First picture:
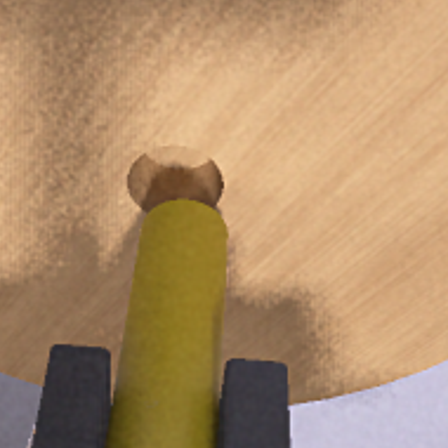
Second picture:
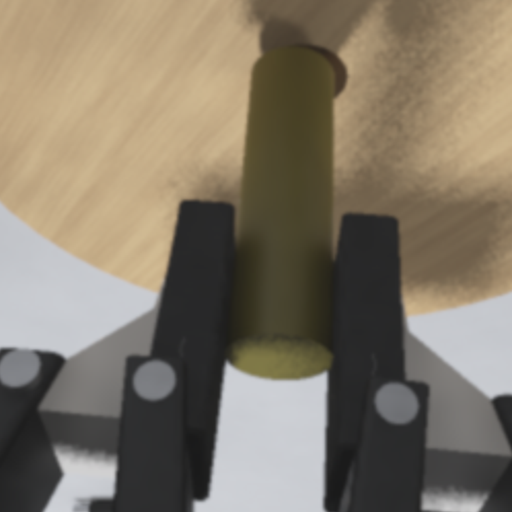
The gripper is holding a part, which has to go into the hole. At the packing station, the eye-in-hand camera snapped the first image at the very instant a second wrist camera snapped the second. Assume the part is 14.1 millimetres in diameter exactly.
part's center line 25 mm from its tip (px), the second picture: (286, 196)
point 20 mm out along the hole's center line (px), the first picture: (166, 271)
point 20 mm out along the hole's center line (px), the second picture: (299, 161)
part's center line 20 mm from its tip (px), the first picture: (174, 322)
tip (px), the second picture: (292, 76)
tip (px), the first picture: (184, 234)
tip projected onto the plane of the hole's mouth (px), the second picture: (293, 53)
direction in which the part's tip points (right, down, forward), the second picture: [0.07, -0.77, 0.64]
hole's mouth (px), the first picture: (175, 184)
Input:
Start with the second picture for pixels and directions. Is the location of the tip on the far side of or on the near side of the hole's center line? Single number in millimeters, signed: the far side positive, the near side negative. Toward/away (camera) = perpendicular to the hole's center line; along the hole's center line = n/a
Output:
-5.4
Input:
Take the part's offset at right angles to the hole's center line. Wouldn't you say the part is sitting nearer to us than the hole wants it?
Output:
Yes
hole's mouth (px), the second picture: (304, 76)
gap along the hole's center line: 5.8 mm
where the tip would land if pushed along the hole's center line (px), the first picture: (186, 211)
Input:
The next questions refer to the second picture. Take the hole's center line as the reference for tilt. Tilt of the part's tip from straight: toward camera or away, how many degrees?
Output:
Toward, 2°
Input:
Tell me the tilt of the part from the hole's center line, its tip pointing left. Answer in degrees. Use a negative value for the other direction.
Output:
1
